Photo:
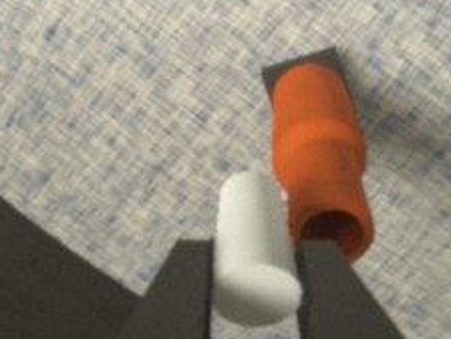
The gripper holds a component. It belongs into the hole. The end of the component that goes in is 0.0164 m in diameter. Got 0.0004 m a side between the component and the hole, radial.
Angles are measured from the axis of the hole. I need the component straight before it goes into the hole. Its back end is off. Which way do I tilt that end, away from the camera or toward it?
Toward the camera.
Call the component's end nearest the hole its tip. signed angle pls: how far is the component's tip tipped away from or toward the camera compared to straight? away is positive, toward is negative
-3°
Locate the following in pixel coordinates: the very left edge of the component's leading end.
(220, 197)
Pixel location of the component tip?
(250, 196)
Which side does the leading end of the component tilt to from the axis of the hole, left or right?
left
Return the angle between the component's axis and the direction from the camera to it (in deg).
31°
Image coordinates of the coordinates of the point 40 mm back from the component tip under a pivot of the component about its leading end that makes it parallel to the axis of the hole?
(241, 287)
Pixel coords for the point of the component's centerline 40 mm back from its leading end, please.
(256, 295)
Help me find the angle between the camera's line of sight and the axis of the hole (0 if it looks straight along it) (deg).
33°
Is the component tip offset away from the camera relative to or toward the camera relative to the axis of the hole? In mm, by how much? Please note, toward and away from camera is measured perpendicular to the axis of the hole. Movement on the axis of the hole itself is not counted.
toward, 15.6 mm
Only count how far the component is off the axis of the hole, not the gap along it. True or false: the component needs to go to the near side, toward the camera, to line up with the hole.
False
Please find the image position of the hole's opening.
(331, 235)
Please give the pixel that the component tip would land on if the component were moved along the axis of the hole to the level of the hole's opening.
(251, 190)
